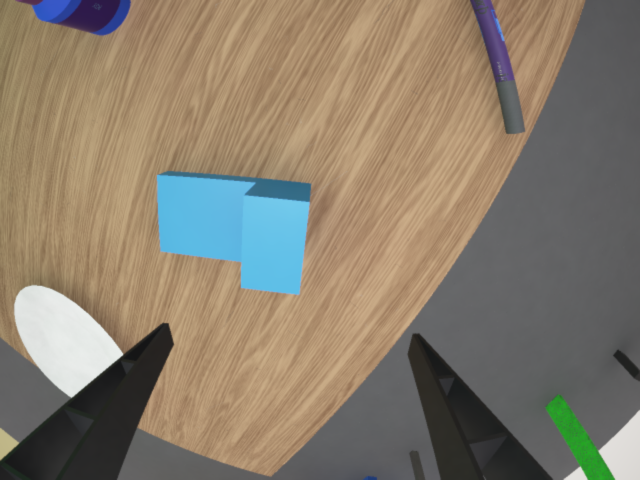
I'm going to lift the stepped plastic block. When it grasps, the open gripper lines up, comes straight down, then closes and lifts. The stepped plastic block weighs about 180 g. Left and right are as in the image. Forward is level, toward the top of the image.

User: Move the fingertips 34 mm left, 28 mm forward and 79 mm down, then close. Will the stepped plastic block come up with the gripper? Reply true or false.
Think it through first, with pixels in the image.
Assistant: Open fingertips: (166, 222) and (329, 226)
Their height above the table: 40 mm
Way in: clear.
The fingers overlap it by 14 mm from their tips.
Width at the pads: 37 mm
Once gripped, the pads press on it head-on.
Weight: about 180 g
Center of mass: (247, 225), 25 mm horizontally from the middle of where it's gripped
The pads can hold that.
Answer: true

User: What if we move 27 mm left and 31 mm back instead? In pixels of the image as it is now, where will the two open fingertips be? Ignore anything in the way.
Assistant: (143, 374) and (347, 393)

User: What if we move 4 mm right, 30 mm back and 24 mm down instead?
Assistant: (206, 350) and (399, 357)

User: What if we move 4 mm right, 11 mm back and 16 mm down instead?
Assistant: (194, 331) and (406, 339)
